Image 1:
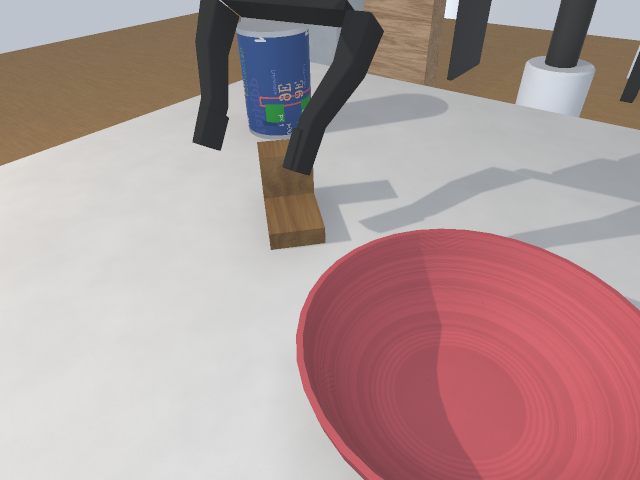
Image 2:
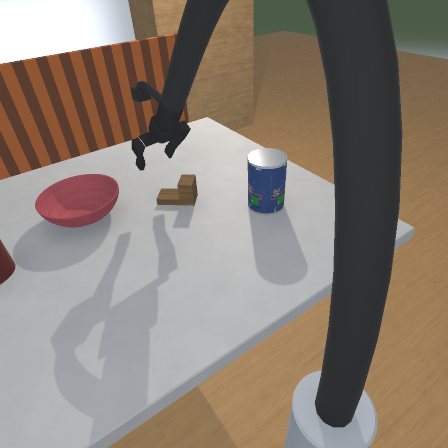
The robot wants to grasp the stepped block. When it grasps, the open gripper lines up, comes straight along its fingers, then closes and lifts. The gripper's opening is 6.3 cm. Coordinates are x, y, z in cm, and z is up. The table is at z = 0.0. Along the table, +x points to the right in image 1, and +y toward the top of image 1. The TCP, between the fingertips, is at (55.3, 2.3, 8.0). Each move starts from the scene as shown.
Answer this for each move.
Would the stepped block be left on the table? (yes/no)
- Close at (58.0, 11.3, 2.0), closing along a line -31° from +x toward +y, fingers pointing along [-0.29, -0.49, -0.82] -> yes
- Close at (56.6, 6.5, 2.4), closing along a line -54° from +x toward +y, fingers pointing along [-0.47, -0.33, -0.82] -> yes
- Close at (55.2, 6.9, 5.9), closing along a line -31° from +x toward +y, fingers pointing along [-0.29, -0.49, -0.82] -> yes
